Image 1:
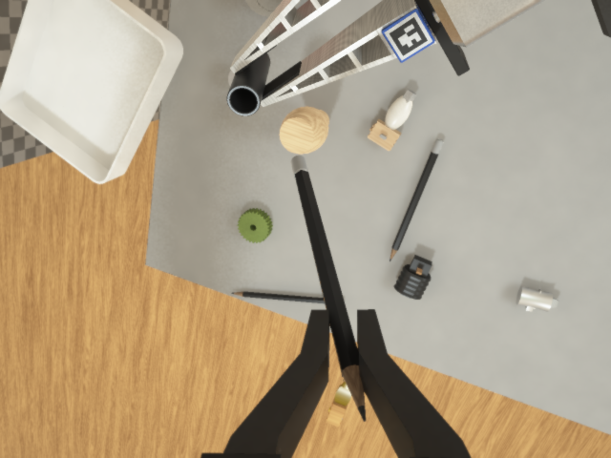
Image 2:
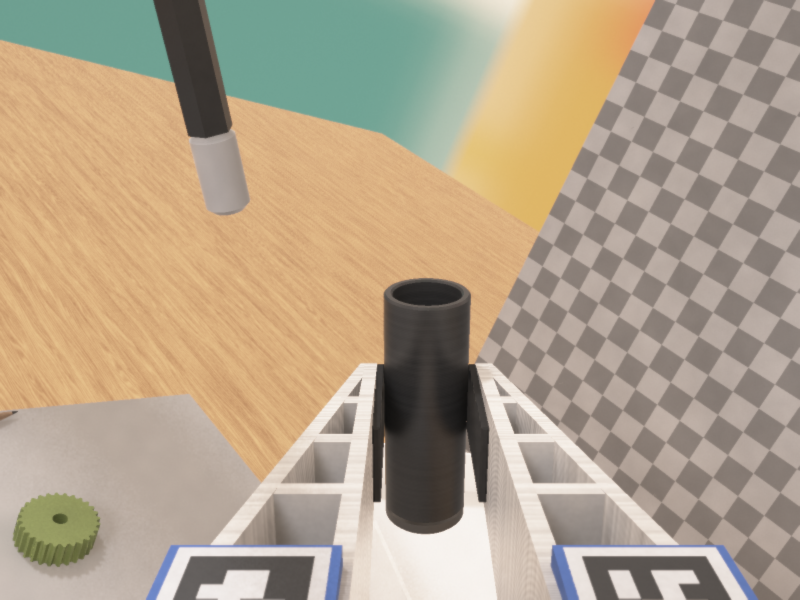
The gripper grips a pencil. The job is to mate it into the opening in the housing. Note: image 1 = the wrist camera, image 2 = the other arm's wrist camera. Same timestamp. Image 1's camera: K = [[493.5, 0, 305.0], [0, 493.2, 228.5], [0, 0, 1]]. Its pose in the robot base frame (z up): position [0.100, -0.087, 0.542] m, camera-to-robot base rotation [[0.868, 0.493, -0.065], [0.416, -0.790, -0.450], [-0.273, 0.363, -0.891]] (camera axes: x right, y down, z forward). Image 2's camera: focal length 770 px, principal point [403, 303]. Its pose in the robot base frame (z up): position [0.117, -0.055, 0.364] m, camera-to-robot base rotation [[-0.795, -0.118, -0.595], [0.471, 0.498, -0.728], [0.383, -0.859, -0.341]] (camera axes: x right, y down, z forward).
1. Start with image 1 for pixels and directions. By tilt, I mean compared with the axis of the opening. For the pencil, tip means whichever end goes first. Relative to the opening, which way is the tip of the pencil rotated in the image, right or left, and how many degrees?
Left, 11 degrees
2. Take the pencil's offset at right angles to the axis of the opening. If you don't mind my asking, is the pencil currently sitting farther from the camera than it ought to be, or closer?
farther
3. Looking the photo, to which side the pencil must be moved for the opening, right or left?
Left
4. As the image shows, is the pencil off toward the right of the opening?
Yes
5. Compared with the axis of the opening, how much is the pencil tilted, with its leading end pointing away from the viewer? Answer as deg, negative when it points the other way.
3
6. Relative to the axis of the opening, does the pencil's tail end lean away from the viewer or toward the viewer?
Toward
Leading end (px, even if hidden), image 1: [298, 160]
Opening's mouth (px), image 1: [243, 101]
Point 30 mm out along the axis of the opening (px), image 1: [233, 133]
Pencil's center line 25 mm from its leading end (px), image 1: [305, 191]
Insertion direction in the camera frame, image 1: [0.05, -0.65, 0.76]
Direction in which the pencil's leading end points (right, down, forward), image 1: [-0.15, -0.63, 0.76]
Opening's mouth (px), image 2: [427, 292]
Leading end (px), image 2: [229, 208]
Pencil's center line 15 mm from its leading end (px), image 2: [208, 119]
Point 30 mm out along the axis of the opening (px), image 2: [429, 126]
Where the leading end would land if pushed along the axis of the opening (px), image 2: [238, 310]
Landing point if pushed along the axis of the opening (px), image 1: [300, 141]
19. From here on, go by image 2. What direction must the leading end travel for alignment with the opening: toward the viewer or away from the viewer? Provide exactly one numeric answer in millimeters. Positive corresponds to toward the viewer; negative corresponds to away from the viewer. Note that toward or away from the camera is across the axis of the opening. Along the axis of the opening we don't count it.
-5.8
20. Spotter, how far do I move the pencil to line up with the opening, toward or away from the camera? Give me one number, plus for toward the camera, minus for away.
-5.8 mm
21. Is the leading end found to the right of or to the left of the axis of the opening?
Left
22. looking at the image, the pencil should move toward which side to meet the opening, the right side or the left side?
the right side
